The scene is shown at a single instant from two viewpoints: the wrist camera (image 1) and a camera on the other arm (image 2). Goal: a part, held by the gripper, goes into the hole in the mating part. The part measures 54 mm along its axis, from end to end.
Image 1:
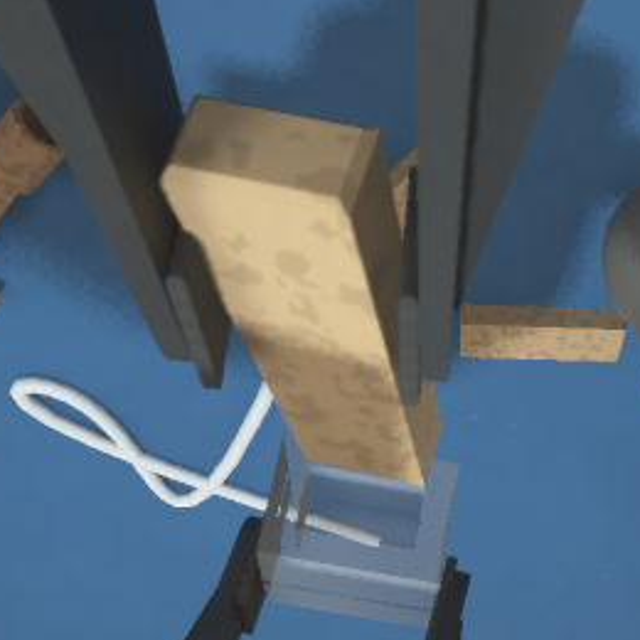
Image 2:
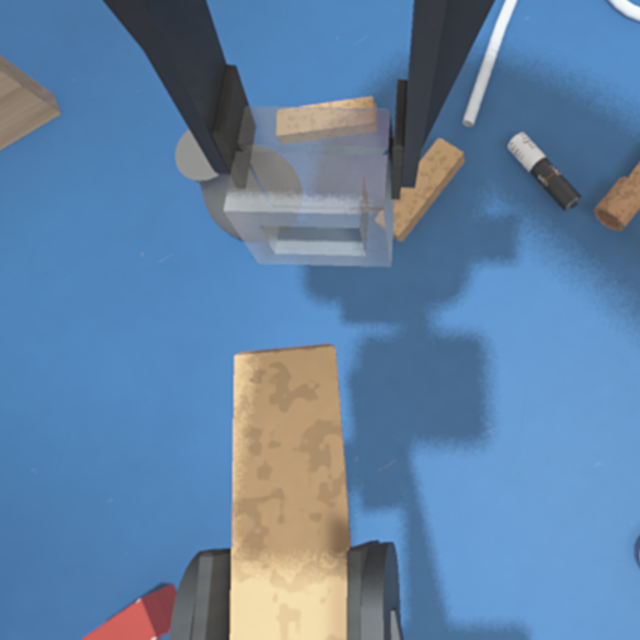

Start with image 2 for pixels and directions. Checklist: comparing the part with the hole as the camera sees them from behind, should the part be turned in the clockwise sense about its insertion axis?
No
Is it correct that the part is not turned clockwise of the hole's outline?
No
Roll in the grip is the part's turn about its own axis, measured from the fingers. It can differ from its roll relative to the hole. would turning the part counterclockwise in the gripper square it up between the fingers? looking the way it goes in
yes
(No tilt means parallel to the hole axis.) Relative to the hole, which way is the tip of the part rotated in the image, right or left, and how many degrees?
Left, 8.7 degrees
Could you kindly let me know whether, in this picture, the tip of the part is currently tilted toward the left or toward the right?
The tip is tilted toward the left.
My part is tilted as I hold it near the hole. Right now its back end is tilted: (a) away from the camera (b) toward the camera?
b
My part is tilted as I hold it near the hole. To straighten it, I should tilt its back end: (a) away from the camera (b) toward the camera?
a
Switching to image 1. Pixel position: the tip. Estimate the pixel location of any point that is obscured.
[375, 446]
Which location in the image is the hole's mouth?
[361, 506]
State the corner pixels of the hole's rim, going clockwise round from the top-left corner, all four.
[308, 464], [425, 485], [414, 549], [294, 528]
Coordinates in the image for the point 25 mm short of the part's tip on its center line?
[338, 343]
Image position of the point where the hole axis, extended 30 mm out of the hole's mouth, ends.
[364, 405]
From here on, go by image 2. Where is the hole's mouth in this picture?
[314, 241]
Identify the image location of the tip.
[288, 354]
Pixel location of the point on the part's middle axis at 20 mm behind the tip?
[292, 479]
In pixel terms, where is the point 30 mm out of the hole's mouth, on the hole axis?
[294, 403]
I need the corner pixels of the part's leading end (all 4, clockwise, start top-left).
[242, 351], [329, 343], [331, 357], [250, 365]
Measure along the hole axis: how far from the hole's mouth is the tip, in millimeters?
22.1 mm
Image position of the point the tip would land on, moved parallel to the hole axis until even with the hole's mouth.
[304, 238]
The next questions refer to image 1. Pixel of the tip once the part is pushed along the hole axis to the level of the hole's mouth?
[371, 515]
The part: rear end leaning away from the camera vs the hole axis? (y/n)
no
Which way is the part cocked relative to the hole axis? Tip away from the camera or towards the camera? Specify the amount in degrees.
away, 2.4°
